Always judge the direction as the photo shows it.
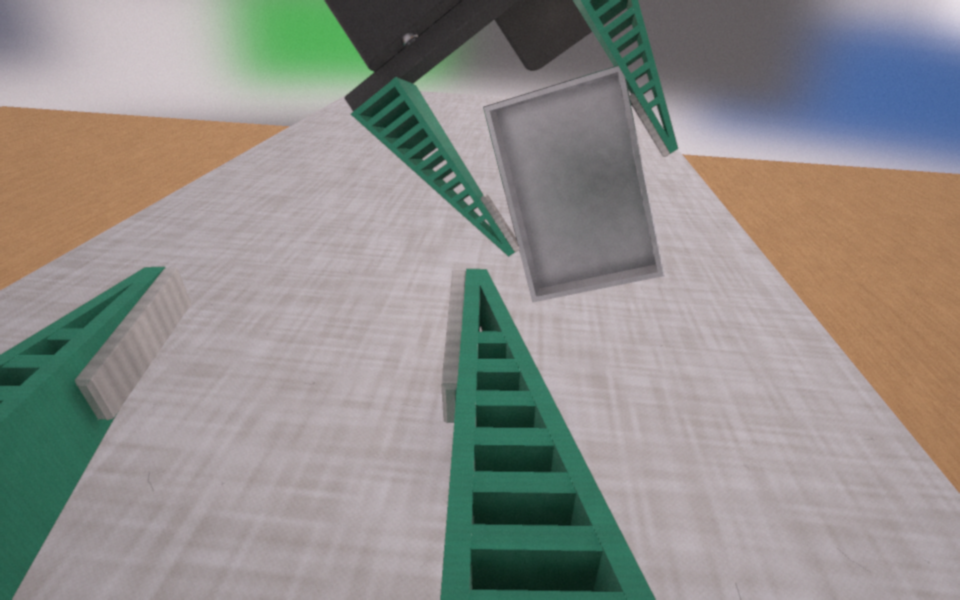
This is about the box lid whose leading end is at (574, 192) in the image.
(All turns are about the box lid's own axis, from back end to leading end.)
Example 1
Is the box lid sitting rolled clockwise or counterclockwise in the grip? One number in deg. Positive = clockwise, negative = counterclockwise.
19.2
